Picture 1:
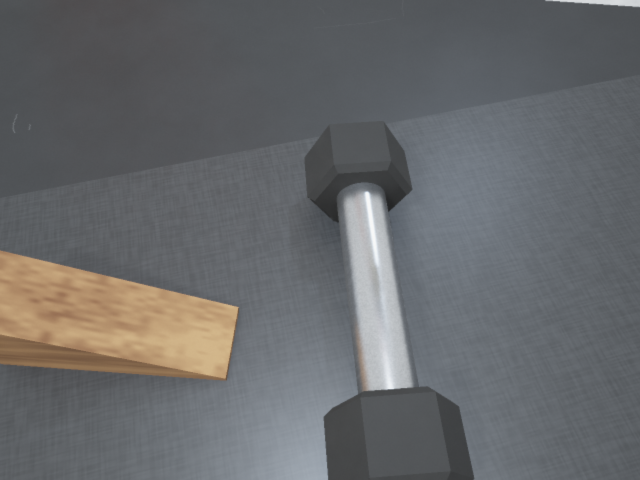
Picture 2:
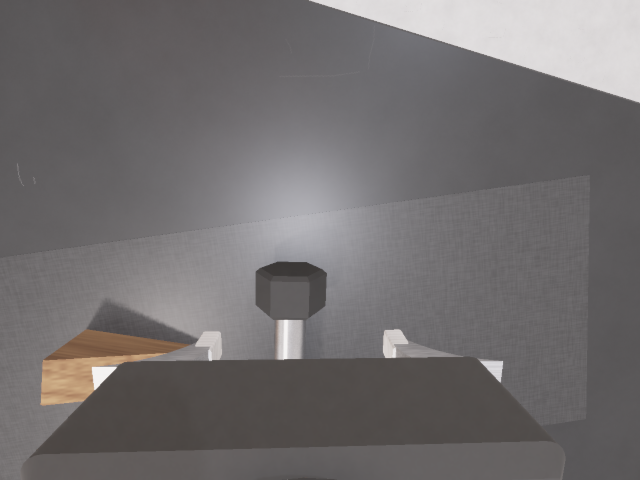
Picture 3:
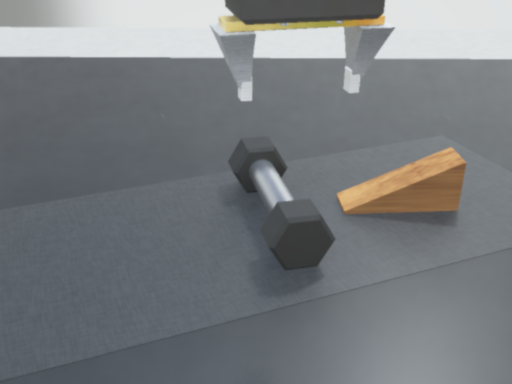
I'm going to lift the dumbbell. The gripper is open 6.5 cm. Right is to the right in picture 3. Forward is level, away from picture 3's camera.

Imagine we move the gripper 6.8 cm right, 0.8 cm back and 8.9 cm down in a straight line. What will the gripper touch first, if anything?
Nothing
